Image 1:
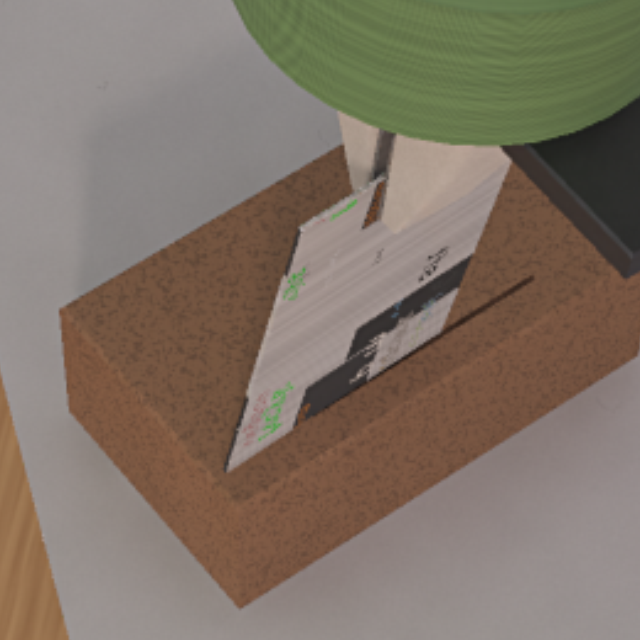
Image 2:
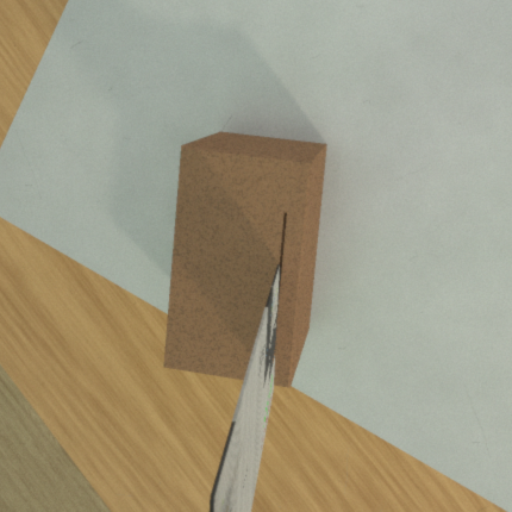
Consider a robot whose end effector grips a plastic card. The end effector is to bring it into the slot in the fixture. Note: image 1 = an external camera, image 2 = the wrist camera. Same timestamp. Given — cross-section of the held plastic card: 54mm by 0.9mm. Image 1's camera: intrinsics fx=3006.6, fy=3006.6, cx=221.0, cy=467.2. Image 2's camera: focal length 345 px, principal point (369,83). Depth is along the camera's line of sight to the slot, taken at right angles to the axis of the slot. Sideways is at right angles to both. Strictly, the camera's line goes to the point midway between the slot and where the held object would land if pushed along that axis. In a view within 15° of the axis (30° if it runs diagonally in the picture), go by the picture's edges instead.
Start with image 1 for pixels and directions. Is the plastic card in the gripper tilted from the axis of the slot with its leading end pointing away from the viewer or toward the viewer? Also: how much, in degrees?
5° away

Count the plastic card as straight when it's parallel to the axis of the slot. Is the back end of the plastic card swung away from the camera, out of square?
No

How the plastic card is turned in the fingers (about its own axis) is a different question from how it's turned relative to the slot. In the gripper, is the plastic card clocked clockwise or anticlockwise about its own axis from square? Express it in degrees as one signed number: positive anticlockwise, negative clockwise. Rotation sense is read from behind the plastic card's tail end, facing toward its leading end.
3

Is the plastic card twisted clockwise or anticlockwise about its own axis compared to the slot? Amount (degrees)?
3° anticlockwise

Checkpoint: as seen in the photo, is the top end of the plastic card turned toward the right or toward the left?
right

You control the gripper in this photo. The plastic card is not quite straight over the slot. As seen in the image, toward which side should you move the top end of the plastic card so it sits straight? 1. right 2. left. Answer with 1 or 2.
2

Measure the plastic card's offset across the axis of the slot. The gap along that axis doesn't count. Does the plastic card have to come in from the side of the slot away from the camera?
No

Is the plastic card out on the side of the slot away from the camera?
No
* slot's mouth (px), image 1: (425,344)
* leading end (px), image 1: (333,399)
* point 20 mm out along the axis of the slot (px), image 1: (429,281)
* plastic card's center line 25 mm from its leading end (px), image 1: (357,334)
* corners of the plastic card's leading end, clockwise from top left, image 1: (228,466), (432,332), (435,335), (231,470)
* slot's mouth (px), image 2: (279,273)
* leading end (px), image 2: (275,326)
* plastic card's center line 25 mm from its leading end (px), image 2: (264,374)
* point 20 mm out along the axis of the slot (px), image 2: (262,304)
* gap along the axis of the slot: 1.6 mm
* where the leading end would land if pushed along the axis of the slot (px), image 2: (276,324)
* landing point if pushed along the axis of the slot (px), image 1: (333,404)
